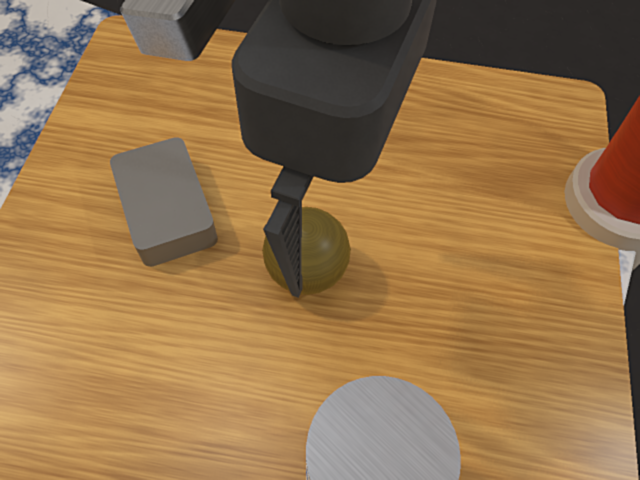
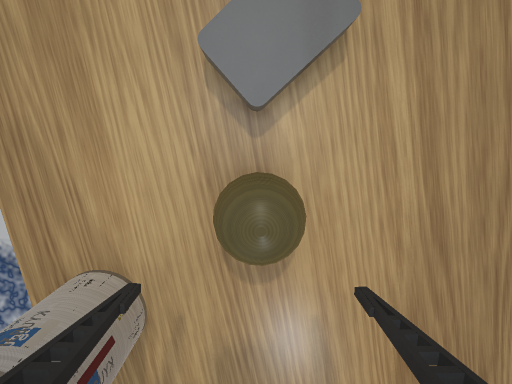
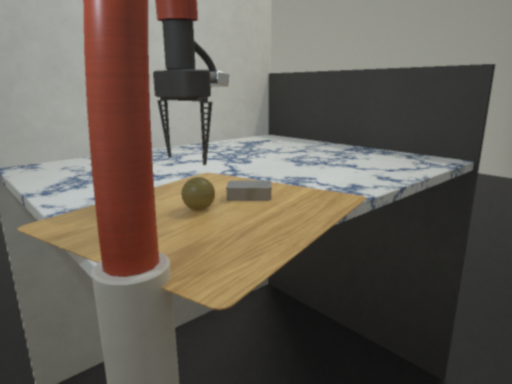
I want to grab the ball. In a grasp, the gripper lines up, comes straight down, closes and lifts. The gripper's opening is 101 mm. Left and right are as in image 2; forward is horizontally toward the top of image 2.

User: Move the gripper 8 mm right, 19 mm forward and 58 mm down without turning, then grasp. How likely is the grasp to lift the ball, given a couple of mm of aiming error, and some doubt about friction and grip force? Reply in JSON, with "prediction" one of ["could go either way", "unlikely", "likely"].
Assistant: {"prediction": "likely"}

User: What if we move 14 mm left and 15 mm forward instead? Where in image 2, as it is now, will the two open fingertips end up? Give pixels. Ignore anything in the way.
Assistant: [108, 256] and [325, 260]

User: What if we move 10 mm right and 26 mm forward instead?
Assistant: [159, 234] and [378, 238]
